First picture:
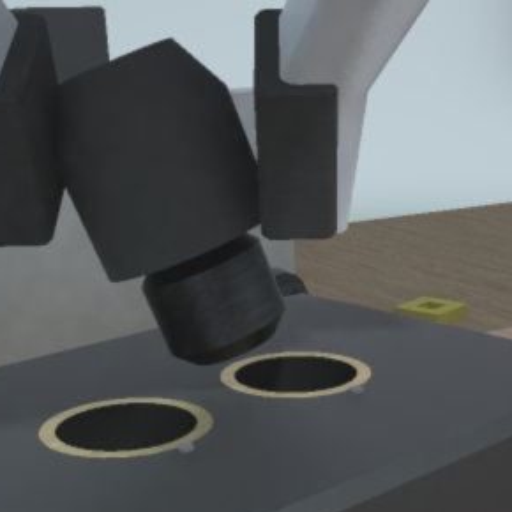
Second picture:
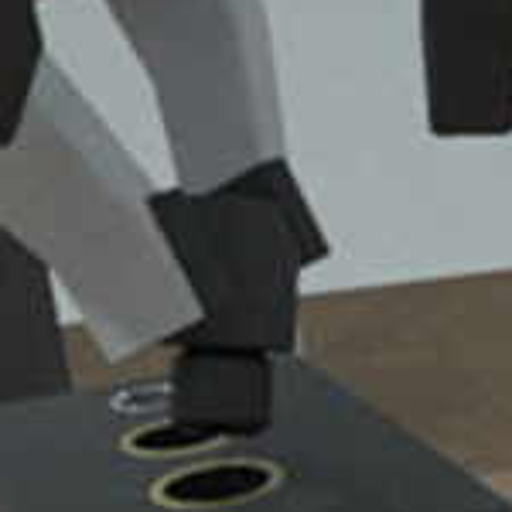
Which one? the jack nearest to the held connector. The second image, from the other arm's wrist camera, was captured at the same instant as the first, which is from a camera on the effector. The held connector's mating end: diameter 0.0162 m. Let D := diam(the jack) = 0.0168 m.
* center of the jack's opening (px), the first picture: (295, 373)
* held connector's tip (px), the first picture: (235, 346)
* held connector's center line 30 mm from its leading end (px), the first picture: (137, 117)
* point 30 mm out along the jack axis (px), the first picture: (289, 138)
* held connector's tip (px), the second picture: (220, 435)
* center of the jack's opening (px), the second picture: (216, 483)
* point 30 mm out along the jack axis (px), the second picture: (186, 289)
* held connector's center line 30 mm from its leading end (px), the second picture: (228, 244)
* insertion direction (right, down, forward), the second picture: [0.09, 0.93, 0.35]
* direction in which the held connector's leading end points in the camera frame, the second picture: [-0.05, 1.00, 0.04]
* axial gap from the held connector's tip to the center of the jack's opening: 4.9 mm
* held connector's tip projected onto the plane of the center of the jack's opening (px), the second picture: (224, 464)
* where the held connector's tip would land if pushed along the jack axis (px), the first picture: (237, 382)
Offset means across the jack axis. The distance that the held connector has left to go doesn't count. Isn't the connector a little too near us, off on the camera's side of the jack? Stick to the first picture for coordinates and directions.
Yes
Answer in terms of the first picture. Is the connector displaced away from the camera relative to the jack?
No
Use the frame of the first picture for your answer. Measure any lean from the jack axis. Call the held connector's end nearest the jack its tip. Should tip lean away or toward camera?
away
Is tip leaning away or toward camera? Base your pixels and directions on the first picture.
toward
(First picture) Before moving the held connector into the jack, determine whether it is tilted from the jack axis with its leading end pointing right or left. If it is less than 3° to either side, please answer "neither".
right
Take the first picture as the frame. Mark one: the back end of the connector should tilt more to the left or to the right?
right
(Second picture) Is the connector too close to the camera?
No.
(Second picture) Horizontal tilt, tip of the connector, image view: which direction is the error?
Left
